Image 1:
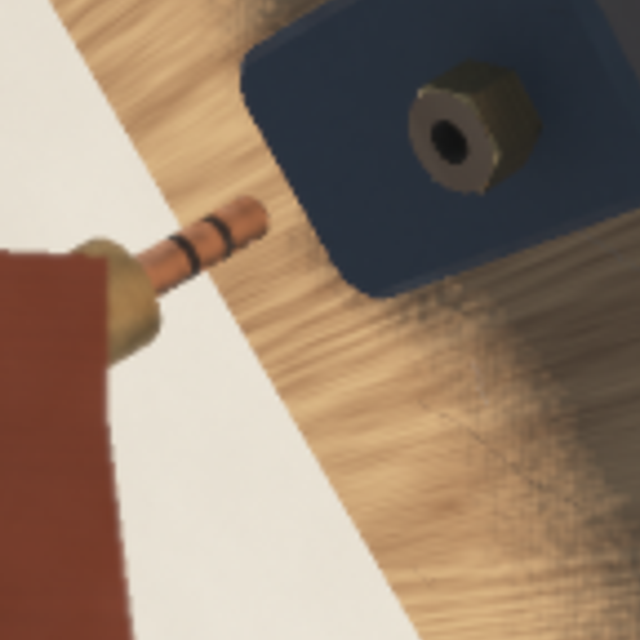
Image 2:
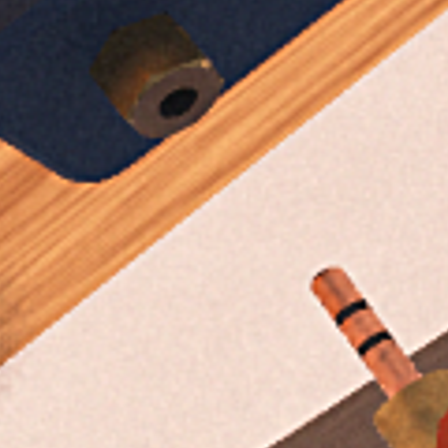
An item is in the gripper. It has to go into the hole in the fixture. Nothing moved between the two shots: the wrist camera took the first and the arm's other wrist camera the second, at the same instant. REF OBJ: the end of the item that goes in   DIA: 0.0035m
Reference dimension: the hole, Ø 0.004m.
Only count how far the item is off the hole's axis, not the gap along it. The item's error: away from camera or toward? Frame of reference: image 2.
Away from the camera.
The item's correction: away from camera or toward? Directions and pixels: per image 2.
Toward the camera.
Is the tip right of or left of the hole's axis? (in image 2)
Right
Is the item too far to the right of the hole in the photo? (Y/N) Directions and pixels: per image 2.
Y
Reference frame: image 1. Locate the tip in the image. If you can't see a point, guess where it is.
x=257, y=214
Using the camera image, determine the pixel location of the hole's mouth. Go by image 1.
x=449, y=142
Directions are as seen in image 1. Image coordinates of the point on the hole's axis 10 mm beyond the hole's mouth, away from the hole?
x=366, y=195
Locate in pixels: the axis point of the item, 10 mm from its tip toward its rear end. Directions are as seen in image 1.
x=160, y=269
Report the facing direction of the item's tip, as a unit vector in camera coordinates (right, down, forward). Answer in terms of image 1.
[0.68, -0.46, 0.58]
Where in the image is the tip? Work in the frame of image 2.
x=323, y=274
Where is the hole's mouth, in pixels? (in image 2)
x=177, y=102
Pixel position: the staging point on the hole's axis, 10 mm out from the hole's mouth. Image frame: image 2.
x=243, y=187
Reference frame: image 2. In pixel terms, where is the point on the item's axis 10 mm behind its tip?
x=387, y=362
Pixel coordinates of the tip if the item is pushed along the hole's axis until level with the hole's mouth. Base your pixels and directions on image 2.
x=196, y=112
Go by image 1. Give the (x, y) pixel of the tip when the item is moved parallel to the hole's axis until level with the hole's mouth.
x=428, y=109
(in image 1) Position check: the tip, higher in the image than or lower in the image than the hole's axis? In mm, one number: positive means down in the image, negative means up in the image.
-3
